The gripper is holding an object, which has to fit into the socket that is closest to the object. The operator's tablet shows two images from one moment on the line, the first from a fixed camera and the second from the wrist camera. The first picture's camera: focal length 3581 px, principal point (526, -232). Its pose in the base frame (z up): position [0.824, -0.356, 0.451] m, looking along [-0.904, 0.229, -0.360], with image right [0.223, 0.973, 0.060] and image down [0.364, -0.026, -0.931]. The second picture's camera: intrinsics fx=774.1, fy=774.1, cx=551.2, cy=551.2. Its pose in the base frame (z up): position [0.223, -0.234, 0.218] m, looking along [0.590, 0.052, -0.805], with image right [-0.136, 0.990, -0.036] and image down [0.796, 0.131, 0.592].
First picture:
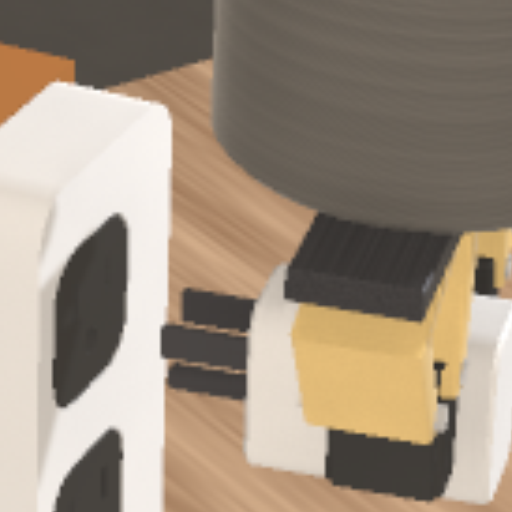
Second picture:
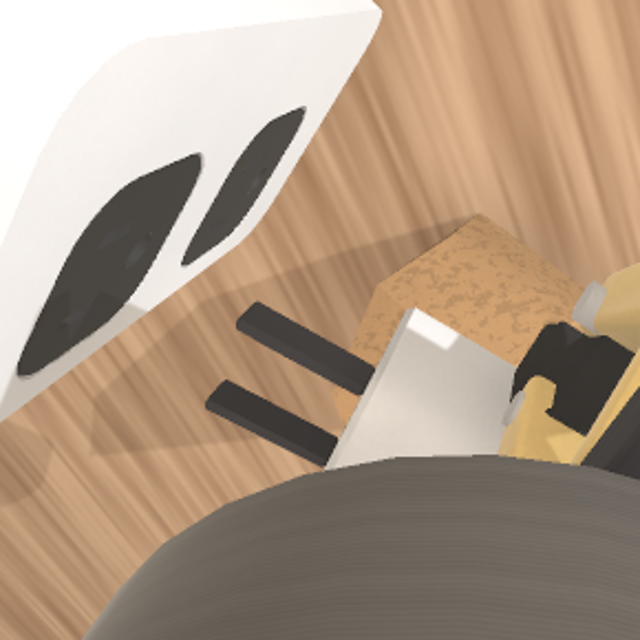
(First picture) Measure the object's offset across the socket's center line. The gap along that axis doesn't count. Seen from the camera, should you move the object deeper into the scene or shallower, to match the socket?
Shallower
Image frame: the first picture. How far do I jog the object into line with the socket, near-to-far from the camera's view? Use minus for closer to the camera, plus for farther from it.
-1.7 mm
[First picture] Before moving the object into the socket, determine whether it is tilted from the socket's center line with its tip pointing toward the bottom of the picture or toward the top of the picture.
down
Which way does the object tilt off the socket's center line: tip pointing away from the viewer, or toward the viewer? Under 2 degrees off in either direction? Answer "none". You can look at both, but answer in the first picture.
toward
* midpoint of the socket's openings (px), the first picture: (91, 310)
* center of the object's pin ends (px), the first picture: (171, 346)
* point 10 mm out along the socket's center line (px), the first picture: (141, 323)
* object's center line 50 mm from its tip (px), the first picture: (442, 392)
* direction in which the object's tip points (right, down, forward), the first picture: [-0.98, -0.14, 0.16]
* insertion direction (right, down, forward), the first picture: [-0.94, -0.18, 0.31]
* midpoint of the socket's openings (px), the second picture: (116, 264)
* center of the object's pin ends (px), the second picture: (242, 338)
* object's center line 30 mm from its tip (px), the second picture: (442, 446)
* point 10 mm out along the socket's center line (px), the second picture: (191, 317)
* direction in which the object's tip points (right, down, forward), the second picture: [-0.85, -0.44, -0.30]
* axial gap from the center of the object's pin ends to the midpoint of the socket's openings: 15.9 mm
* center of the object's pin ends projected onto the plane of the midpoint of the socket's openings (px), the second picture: (128, 257)
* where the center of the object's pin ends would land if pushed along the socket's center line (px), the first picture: (91, 326)
